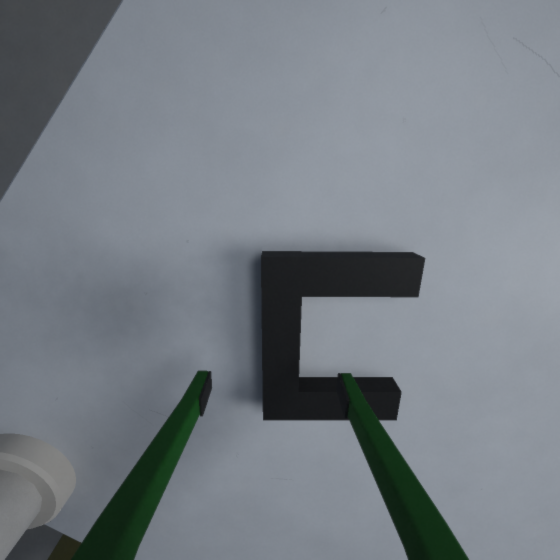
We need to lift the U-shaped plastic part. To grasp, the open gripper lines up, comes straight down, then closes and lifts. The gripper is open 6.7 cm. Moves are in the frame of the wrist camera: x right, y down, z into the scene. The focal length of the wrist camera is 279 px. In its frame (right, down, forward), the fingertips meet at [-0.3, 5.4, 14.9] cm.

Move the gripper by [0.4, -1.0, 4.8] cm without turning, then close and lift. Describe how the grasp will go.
It's held firmly, and lifts cleanly.

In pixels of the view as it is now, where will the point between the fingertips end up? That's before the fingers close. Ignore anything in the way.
[281, 342]

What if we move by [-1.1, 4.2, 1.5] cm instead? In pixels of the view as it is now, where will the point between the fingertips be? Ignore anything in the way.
[256, 442]

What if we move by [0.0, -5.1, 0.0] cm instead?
[274, 284]

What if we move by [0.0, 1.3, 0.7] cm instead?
[274, 398]
